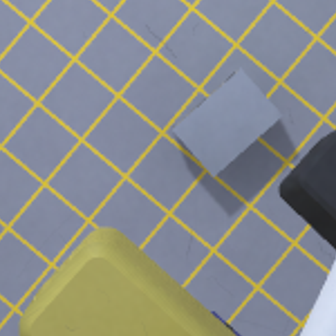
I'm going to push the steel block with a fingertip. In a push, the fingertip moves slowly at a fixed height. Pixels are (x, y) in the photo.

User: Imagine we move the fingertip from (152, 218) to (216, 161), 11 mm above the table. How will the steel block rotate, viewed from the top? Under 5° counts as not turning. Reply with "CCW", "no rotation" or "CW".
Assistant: CCW
